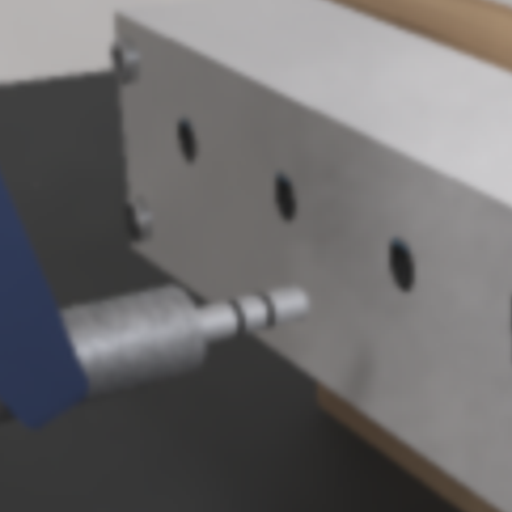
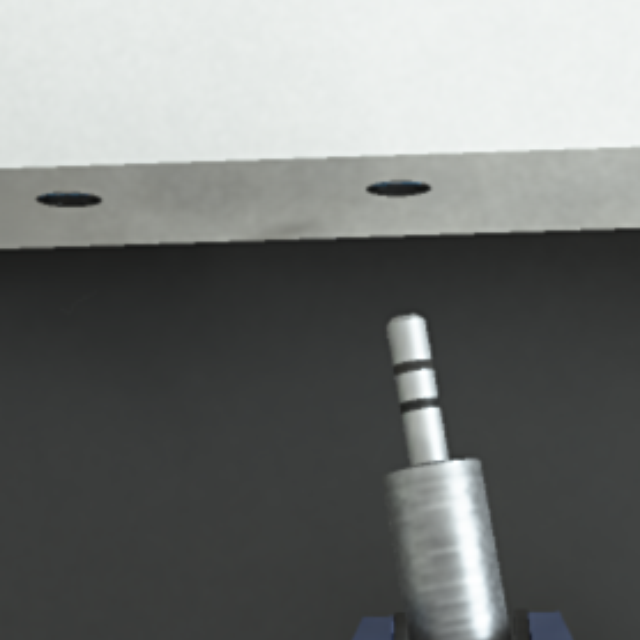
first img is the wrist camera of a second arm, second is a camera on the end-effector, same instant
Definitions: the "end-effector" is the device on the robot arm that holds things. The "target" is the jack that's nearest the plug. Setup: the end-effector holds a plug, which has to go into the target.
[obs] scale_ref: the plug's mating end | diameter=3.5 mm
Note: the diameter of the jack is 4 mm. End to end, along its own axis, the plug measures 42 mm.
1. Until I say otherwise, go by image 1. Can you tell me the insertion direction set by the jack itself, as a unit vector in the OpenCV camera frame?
[0.85, -0.20, 0.48]

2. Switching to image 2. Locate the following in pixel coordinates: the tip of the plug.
(404, 317)

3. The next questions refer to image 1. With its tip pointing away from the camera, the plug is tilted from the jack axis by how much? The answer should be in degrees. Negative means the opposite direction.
8

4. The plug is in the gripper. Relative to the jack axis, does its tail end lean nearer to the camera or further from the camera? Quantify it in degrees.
Nearer, 8 deg

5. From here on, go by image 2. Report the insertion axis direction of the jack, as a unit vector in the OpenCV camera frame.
[-0.03, -1.00, 0.08]

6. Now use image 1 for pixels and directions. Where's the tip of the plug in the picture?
(302, 301)

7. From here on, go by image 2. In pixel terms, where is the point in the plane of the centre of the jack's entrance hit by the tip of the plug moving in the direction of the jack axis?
(401, 193)

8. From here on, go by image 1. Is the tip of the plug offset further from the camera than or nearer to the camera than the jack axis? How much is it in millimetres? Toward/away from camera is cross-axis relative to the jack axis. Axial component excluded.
Further, 1 mm

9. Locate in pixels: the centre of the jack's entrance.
(401, 264)

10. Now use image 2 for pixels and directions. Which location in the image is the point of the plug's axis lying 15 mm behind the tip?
(432, 480)

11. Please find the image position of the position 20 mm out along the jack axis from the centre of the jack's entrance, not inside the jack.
(404, 409)

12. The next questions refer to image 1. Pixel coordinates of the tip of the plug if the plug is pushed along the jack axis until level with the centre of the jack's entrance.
(403, 283)

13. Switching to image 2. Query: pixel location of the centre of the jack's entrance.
(398, 188)

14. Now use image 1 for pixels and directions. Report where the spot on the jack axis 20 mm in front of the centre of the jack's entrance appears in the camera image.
(221, 296)

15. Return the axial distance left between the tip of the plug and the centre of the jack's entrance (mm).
11 mm

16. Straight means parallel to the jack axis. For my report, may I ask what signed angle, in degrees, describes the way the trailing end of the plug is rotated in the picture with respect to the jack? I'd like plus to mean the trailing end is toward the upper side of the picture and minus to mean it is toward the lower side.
-3°

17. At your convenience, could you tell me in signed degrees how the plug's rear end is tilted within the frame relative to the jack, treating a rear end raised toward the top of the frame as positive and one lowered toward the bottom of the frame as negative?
-3°
